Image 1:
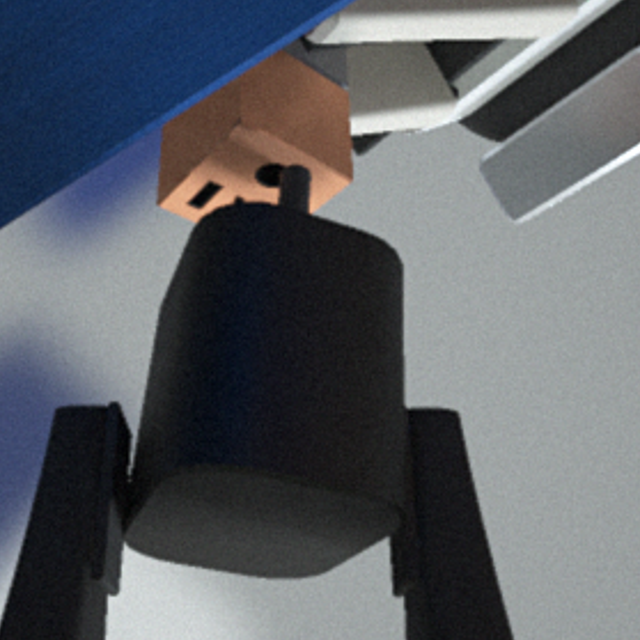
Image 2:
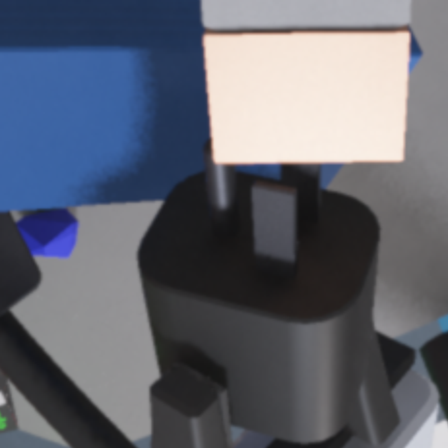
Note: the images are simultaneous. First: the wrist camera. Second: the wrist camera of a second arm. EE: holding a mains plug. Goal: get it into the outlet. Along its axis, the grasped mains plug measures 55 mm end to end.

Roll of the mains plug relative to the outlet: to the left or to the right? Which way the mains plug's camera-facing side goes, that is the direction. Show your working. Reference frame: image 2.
Across its tip, its midline runs from (204, 141) to (307, 161)
Matched to the outlet, that would run from (200, 151) to (310, 151)
So it's rolled about 17° to the left
Final answer: Left
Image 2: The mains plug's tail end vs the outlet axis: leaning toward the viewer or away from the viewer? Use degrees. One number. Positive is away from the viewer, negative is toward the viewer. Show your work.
Tip at (255, 151)
50 mm back along its center line: (265, 350)
If it were straight, that would be at (267, 371)
The difference has a component of 20.5 px away from the viewer
At about 3.98 px/mm, that's 20.5 / 3.98 = 5.2 mm
Its tail end leans asin(5.2 / 50) = 6° that way, so its tip points toward the viewer
Final answer: 6
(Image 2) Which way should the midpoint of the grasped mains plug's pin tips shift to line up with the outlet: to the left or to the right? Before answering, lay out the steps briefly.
Tip at (255, 151), outlet at (307, 117)
Gap along the axis ≈ 5.9 mm
Pushed straight in, it lands at (253, 118)
Its miss has a component of 54.8 px to the left
Scale that way ≈ 6.89 px/mm
Offset = 54.8 / 6.89 = 8.0 mm
Final answer: Right
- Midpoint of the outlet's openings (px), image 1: (252, 194)
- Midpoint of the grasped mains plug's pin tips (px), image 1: (282, 198)
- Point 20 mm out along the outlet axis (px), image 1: (251, 295)
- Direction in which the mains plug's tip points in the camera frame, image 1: [0.07, -0.88, 0.48]
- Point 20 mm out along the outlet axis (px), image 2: (309, 222)
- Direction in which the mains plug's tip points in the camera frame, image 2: [-0.01, -0.71, -0.71]
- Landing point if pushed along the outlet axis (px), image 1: (282, 169)
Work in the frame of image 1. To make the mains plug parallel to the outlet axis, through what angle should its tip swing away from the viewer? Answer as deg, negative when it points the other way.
-4
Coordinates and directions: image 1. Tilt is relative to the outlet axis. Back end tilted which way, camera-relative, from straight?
Toward the camera.
